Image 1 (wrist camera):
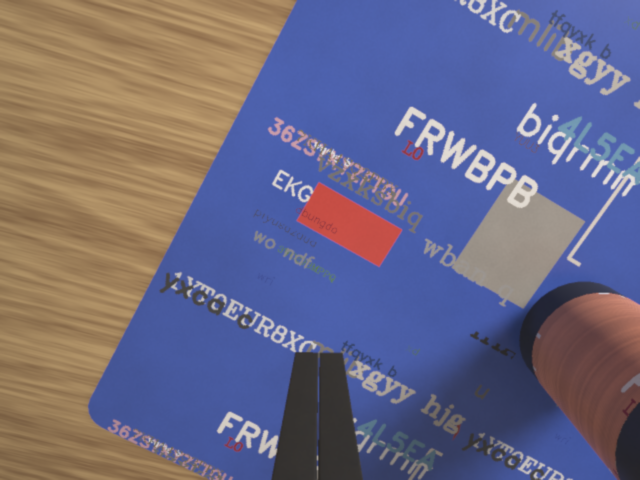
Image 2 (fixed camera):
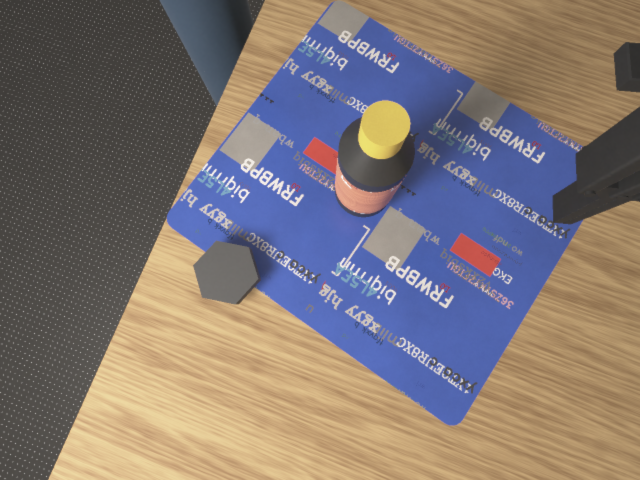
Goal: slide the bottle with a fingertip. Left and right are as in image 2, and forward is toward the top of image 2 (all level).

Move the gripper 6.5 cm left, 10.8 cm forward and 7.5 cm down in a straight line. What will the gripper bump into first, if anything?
Nothing
